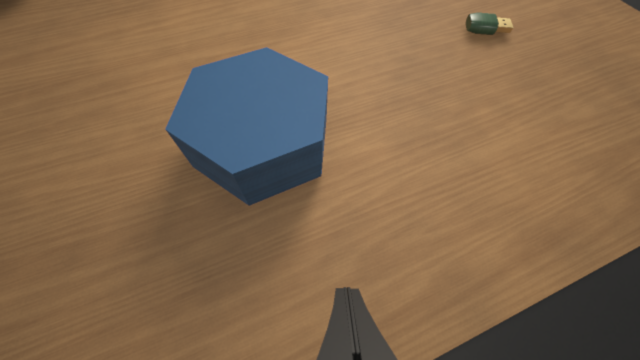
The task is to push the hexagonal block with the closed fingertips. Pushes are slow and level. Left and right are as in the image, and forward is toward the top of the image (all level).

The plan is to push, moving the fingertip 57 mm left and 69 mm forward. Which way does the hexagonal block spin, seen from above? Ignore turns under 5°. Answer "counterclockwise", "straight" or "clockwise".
clockwise

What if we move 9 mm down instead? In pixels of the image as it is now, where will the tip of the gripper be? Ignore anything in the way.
(343, 306)

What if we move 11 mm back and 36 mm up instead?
(362, 341)

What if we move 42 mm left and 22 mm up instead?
(204, 296)
